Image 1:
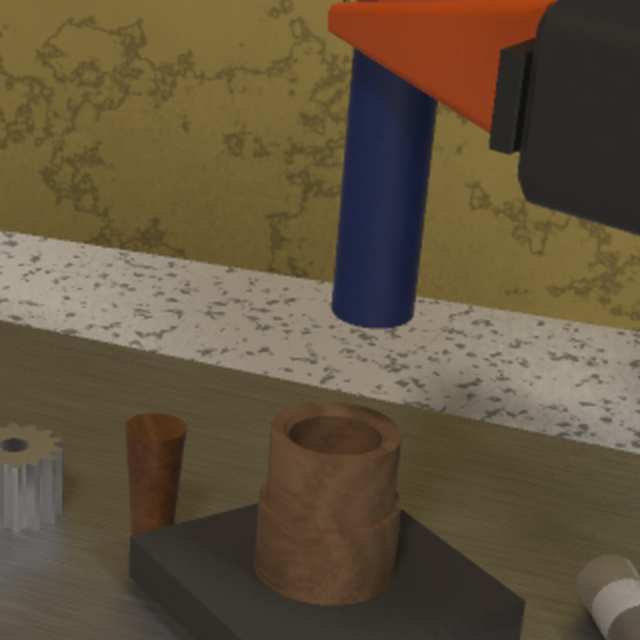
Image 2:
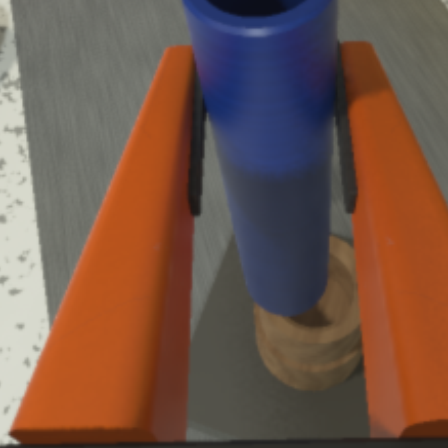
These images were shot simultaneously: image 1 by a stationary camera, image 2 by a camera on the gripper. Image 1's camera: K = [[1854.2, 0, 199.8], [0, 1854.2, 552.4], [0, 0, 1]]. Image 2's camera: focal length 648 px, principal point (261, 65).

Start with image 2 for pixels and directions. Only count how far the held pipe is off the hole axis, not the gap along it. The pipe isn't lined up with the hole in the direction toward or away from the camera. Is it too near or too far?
Too near
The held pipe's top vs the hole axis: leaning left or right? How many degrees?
2.1 degrees left
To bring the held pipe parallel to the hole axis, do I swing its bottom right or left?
Left
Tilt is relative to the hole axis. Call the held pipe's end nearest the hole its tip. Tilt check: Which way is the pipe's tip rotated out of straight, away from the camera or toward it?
The tip is rotated 1.9° away from the camera.
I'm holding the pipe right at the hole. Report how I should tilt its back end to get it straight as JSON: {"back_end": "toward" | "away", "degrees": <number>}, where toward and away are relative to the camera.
{"back_end": "away", "degrees": 1.9}
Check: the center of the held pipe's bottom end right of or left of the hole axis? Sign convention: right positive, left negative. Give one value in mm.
-8.3
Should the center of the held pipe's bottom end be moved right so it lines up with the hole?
Yes
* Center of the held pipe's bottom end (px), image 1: (372, 310)
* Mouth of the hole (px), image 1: (336, 430)
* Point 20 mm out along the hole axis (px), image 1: (341, 365)
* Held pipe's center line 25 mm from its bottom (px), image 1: (381, 221)
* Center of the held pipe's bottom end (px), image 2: (286, 273)
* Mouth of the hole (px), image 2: (314, 284)
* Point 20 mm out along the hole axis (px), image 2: (316, 258)
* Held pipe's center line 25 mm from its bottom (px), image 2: (282, 232)
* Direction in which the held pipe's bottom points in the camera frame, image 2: [0.07, 0.63, 0.77]
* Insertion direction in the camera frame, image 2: [0.02, 0.65, 0.76]
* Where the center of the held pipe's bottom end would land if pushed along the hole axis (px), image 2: (285, 331)
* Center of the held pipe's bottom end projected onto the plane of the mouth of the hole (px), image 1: (358, 459)
